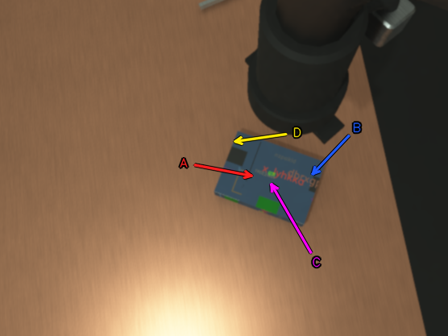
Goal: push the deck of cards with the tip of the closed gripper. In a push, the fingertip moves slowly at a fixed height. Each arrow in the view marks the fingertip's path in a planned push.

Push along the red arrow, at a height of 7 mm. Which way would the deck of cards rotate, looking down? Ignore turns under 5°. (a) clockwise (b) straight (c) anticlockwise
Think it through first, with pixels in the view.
The push goes from (195, 165) to (251, 175).
In the view, it goes mostly right.
The center of mass is at (269, 178).
The push's line passes through the center of mass.
Pushing right, through the center of mass, slides it with almost no turn.
Answer: b
